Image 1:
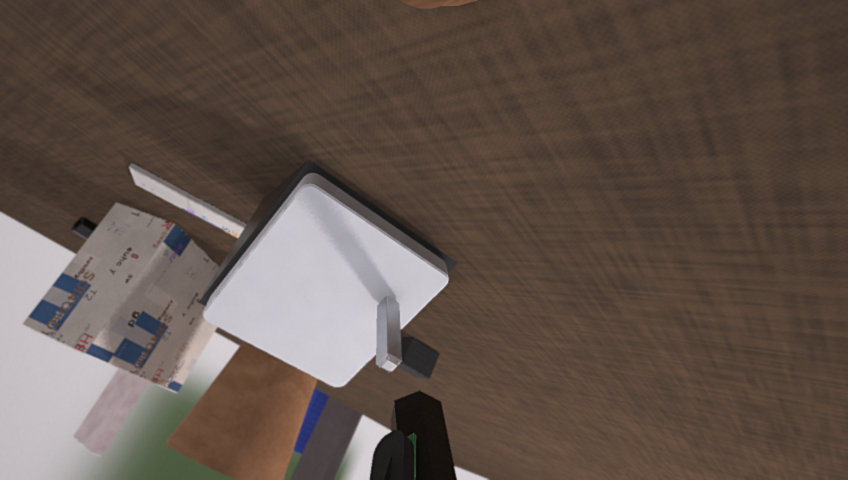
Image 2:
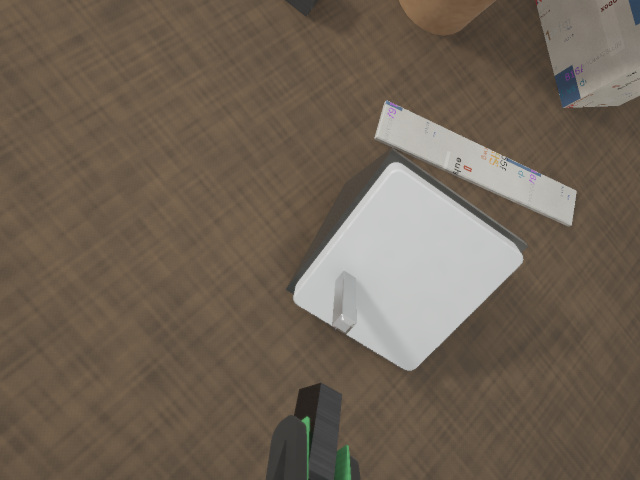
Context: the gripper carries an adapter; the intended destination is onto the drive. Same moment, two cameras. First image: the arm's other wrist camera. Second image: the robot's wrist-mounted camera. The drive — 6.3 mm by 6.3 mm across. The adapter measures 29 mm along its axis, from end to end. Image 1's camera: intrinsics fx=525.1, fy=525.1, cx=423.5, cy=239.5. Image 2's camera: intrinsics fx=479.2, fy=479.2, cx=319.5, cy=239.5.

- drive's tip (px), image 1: (389, 365)
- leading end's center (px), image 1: (415, 410)
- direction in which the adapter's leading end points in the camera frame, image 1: [-0.12, -0.46, 0.88]
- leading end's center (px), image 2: (320, 399)
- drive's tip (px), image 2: (344, 326)
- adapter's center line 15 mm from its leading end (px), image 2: (314, 441)
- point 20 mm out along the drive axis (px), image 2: (342, 365)
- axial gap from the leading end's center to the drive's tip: 26.1 mm
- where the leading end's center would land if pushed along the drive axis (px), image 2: (325, 346)
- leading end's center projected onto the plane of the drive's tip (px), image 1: (411, 346)
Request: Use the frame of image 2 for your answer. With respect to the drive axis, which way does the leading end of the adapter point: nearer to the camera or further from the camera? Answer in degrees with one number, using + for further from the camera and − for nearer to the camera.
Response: -3
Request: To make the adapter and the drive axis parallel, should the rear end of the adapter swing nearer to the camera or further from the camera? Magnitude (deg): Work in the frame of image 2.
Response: 3° nearer
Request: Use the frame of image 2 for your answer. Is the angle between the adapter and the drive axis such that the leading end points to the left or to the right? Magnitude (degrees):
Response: 3° right
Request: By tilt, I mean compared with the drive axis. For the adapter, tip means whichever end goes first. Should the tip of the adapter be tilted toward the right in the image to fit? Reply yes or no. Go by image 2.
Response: no
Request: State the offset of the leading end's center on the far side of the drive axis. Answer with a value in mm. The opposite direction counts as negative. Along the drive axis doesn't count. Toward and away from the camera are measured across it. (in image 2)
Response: +8.9
